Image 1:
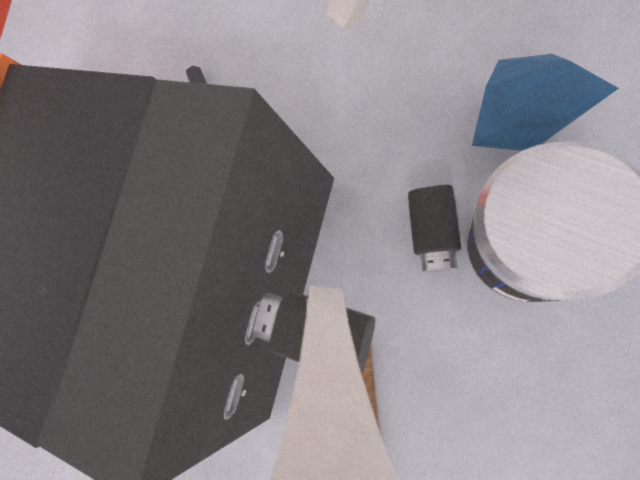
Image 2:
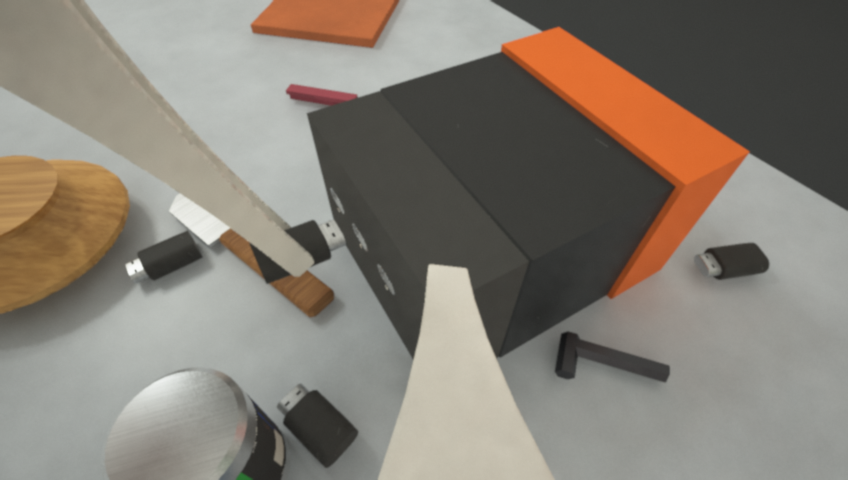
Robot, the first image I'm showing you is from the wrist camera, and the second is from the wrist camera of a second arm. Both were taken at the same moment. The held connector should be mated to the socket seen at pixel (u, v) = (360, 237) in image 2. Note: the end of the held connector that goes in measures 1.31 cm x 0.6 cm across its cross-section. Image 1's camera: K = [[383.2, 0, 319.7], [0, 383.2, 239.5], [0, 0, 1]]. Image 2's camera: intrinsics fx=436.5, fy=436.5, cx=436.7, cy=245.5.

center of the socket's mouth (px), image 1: [254, 322]
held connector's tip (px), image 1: [261, 314]
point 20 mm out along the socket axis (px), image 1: [308, 341]
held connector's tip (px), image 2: [339, 232]
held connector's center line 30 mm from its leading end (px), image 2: [262, 261]
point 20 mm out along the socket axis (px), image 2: [315, 256]
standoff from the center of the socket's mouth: 9.2 mm
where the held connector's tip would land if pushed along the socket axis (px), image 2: [361, 223]
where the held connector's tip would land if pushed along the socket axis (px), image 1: [235, 305]
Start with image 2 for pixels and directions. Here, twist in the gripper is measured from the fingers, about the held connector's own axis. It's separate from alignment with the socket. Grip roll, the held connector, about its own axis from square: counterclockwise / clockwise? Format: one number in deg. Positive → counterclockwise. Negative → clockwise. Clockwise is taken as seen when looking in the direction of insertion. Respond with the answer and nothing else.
-20.3
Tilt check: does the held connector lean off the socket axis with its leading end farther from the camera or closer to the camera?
farther
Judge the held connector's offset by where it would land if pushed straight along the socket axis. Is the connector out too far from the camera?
No
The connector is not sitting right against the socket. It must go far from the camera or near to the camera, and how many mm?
Far from the camera, by 15.6 mm.
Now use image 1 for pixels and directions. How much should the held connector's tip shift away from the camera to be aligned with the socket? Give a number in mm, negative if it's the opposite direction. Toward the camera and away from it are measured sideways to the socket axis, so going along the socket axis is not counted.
+16.1
